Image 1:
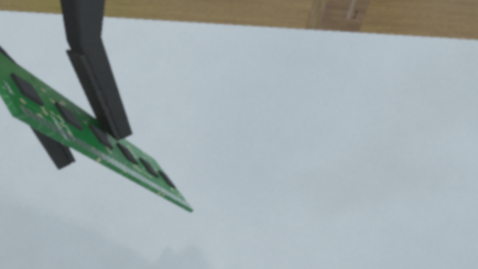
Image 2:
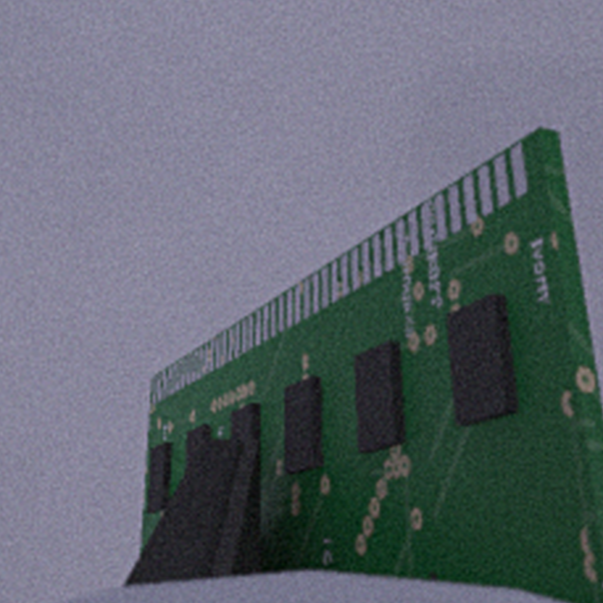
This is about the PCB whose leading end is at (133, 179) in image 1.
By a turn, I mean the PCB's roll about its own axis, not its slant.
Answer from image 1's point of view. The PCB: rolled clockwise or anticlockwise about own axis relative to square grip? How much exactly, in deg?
Anticlockwise, 27 degrees
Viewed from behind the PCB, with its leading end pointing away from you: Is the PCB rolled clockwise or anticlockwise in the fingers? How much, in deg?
Clockwise, 27 degrees
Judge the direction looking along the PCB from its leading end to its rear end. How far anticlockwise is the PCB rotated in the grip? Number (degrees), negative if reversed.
+27
